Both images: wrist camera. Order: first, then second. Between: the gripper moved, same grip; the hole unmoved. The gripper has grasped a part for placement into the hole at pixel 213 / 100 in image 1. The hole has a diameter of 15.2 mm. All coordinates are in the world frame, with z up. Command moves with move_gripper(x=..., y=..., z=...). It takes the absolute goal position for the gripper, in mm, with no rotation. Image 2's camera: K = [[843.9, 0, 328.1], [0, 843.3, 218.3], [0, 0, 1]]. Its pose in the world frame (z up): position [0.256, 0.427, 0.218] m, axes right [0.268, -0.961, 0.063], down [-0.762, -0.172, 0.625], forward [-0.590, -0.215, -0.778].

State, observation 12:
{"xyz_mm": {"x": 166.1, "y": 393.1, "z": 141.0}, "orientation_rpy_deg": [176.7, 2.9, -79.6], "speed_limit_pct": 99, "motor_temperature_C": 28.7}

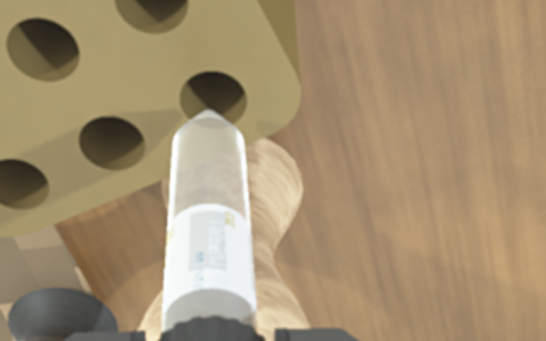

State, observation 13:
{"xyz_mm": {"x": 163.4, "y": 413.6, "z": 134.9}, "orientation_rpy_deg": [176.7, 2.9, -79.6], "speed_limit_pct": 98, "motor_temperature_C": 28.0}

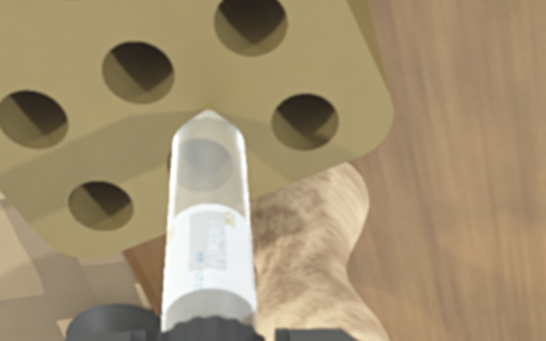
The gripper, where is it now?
{"x": 163.4, "y": 413.6, "z": 134.9}
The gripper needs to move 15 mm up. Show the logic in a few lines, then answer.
Now at {"x": 163.4, "y": 413.6, "z": 134.9}
Move by {"x": 0.0, "y": 0.0, "z": 15.0}
x: 163.4 + 0.0 = 163.4
y: 413.6 + 0.0 = 413.6
z: 134.9 + 15.0 = 149.9
Answer: move_gripper(x=163.4, y=413.6, z=149.9)
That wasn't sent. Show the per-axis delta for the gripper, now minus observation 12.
{"x": -2.7, "y": 20.5, "z": -6.1}
